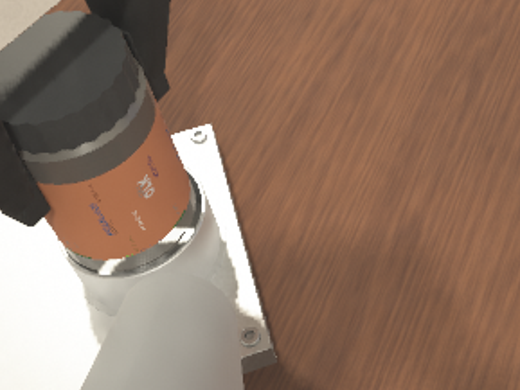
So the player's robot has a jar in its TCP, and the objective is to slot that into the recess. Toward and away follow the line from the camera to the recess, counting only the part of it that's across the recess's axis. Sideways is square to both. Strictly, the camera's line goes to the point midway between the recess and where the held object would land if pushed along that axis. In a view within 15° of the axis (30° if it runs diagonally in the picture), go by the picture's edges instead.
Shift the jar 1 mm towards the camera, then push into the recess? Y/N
No. That move goes the wrong way. Shift the jar 1 mm away from the camera. Then slide it straight in.
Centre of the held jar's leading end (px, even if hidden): (130, 216)
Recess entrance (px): (131, 213)
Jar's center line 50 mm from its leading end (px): (77, 119)
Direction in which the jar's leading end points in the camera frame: [0.06, 0.64, 0.77]
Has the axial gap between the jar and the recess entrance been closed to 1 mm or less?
Yes
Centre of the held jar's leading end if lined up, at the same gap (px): (131, 213)
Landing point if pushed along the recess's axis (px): (130, 216)
